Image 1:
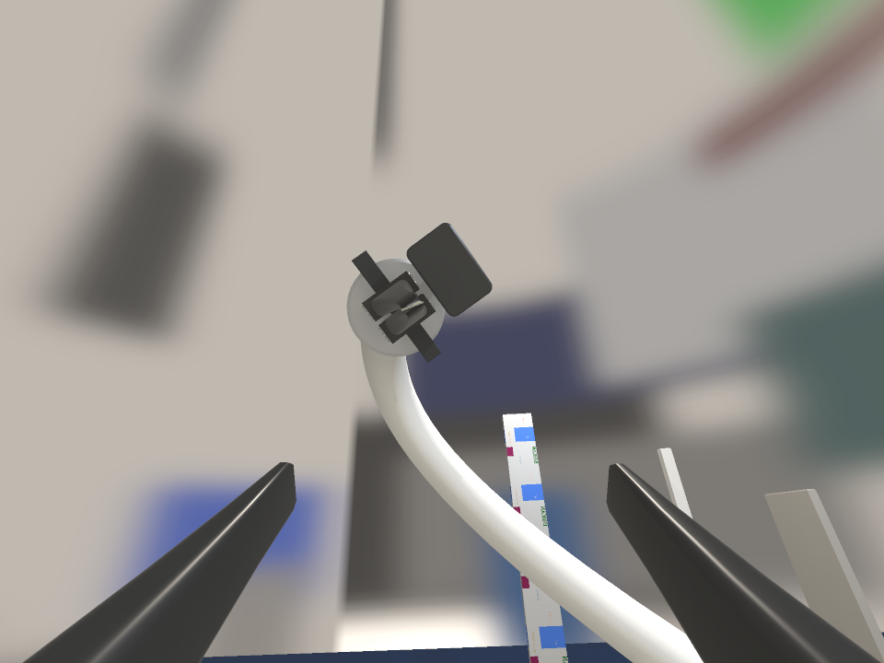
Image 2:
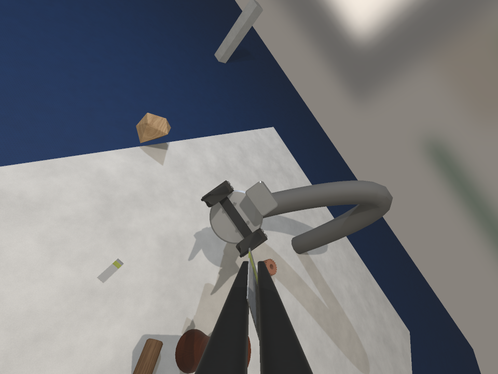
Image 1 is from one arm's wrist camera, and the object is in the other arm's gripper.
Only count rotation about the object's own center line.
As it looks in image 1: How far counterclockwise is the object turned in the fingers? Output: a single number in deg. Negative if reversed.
-16

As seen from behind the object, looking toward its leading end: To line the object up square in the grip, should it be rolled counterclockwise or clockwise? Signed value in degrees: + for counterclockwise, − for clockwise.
-16

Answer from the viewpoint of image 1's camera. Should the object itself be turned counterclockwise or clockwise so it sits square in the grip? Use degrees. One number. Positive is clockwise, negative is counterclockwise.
-16
